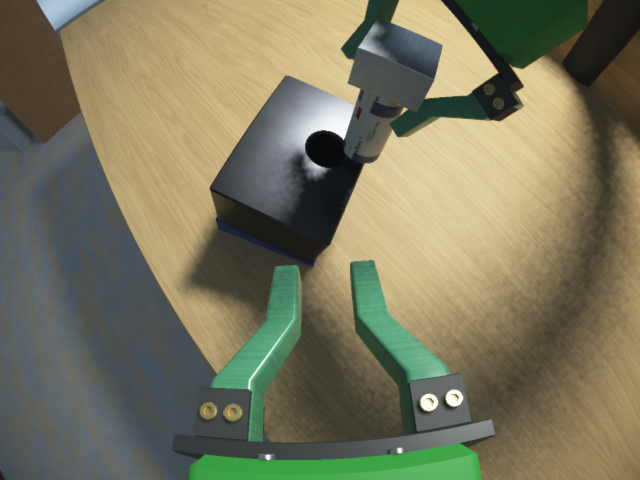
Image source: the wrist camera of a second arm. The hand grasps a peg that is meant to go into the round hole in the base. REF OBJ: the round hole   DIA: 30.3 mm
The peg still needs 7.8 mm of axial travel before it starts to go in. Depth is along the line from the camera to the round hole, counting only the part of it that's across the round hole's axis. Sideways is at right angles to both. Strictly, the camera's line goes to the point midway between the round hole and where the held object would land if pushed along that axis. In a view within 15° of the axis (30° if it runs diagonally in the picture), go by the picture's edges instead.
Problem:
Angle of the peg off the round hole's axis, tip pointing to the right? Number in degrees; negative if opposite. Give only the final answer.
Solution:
6
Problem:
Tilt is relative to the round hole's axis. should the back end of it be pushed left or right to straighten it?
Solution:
right
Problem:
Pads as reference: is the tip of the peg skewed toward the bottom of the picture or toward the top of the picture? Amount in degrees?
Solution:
11° down
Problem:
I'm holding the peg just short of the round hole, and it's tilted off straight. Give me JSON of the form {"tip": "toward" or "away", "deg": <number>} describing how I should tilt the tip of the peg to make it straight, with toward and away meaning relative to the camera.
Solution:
{"tip": "away", "deg": 3}
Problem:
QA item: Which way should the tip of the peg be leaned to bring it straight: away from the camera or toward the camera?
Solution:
The tip should be leaned 3° away from the camera.
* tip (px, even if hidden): [361, 149]
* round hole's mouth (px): [327, 148]
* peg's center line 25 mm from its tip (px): [369, 128]
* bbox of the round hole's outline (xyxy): [307, 132, 346, 165]
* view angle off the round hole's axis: 34°
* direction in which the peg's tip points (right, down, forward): [-0.14, 0.36, 0.92]
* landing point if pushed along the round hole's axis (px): [357, 154]
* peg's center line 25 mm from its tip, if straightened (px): [372, 131]
